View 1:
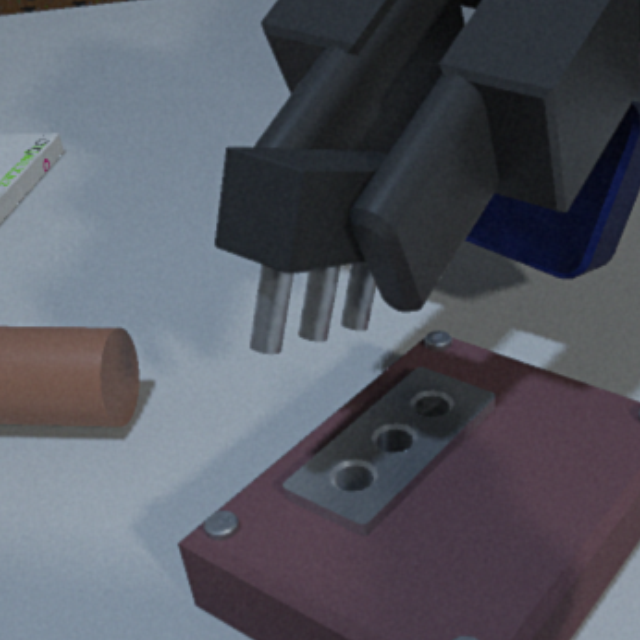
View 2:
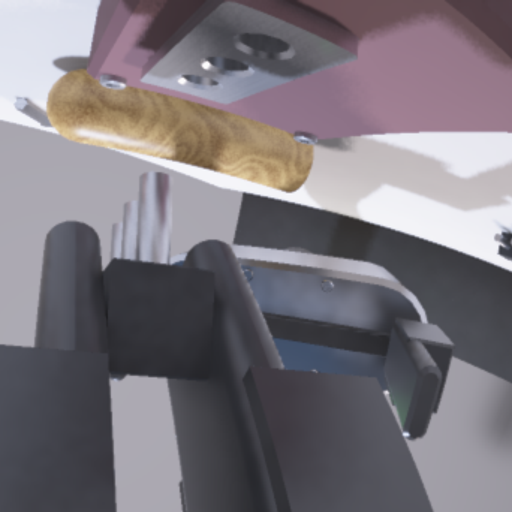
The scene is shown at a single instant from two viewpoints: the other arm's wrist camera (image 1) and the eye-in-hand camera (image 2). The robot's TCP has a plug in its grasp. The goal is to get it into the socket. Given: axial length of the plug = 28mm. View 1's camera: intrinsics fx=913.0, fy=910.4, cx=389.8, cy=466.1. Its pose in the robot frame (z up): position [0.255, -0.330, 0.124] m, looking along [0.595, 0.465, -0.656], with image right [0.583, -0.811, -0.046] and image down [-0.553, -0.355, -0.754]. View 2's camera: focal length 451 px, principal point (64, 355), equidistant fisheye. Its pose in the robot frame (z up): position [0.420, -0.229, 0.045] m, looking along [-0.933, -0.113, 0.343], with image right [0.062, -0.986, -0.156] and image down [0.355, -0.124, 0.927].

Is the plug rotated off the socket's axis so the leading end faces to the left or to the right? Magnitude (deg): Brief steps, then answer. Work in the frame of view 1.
Leading end at (312, 336)
20 mm back along its center line: (334, 210)
If it were straight, that would be at (298, 219)
The difference has a component of 35.8 px to the right
At about 6.81 px/mm, that's 35.8 / 6.81 = 5.3 mm
Its rear end leans asin(5.3 / 20) = 15° that way, so its leading end points to the left
Answer: 15° left
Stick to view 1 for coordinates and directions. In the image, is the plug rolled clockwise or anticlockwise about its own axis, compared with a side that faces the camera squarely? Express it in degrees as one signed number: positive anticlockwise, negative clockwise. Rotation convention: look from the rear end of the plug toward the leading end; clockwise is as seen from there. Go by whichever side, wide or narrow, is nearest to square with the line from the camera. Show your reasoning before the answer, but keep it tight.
Across its leading end, its midline runs from (301, 332) to (323, 341)
Square to the camera, that would run from (299, 334) to (326, 339)
So it's rolled about 33° clockwise
Answer: -33
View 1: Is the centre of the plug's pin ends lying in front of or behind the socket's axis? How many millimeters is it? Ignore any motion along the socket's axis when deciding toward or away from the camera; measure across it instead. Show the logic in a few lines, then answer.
View 1: leading end at (312, 336), socket at (394, 437)
View 2: leading end at (138, 205), socket at (226, 67)
Let g be the gap along the axis, d the offset away from view 1's camera, and s the offset to the right in view 1
s ≈ -12.2 mm
In view 1 it looks 16.8 mm out along the axis: 0.78 g + 0.63 d + 0.03 s = 16.8
In view 2 it looks 25.0 mm out along the axis: 0.94 g - 0.32 d - 0.11 s = 25.0
Solving: g = 24.2 mm, d = -2.8 mm
Answer: 2.8 mm in front
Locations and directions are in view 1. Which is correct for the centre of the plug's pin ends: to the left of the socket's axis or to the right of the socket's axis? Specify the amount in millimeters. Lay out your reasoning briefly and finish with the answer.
Leading end at (312, 336), socket at (394, 437)
Gap along the axis ≈ 24.2 mm
Pushed straight in, it lands at (326, 453)
Its miss has a component of 68.8 px to the left
Scale that way ≈ 5.64 px/mm
Offset = 68.8 / 5.64 = 12.2 mm
Answer: 12.2 mm left
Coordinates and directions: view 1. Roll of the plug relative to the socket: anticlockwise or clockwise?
anticlockwise
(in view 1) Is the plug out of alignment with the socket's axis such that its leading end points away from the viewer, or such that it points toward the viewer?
toward
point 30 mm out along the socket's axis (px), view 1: (386, 290)
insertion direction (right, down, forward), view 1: [0.05, 0.75, 0.66]
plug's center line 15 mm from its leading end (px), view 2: (132, 294)
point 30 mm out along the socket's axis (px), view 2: (193, 256)
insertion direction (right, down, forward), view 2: [0.16, -0.93, -0.34]
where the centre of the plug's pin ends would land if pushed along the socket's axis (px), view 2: (161, 68)
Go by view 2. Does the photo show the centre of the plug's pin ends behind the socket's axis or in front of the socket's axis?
behind
